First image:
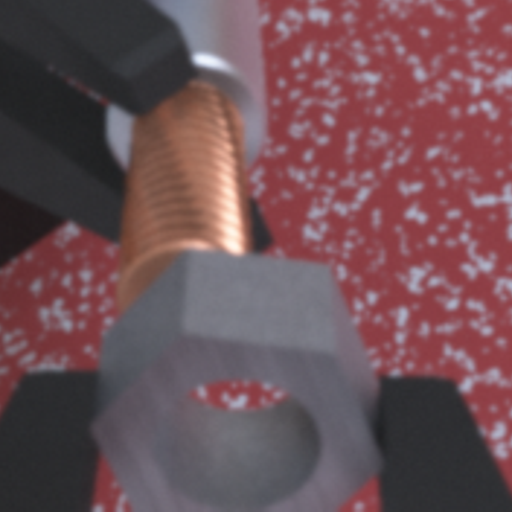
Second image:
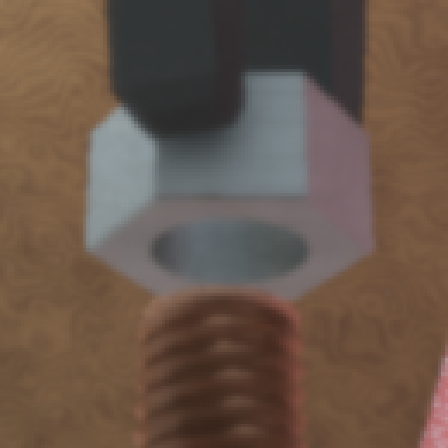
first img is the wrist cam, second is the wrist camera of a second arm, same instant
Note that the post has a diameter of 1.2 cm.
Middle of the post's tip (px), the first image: (185, 301)
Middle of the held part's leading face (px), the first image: (239, 350)
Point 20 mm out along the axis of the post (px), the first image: (182, 481)
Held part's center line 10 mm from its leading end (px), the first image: (238, 444)
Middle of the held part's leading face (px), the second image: (229, 252)
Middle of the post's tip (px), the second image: (220, 318)
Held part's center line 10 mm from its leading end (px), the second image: (229, 135)
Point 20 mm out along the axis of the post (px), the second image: (220, 81)
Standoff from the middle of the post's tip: 7.4 mm
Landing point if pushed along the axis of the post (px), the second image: (229, 344)
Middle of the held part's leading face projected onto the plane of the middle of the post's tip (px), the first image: (237, 290)
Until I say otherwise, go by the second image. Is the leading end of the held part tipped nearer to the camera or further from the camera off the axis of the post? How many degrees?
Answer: Further, 3 deg
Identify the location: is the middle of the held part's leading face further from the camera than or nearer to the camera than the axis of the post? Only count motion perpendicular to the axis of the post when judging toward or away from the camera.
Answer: Further
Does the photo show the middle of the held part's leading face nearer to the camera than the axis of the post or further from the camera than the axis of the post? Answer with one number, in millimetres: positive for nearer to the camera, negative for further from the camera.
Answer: -4.5
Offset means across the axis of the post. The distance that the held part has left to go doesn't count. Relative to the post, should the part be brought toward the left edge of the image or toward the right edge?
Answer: It should be brought toward the left edge.
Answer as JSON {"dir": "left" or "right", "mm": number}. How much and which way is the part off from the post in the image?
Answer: {"dir": "right", "mm": 0.7}
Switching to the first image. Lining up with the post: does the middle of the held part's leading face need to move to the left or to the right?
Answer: Left
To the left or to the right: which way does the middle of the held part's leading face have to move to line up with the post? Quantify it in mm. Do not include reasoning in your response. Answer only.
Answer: Left, 4.5 mm
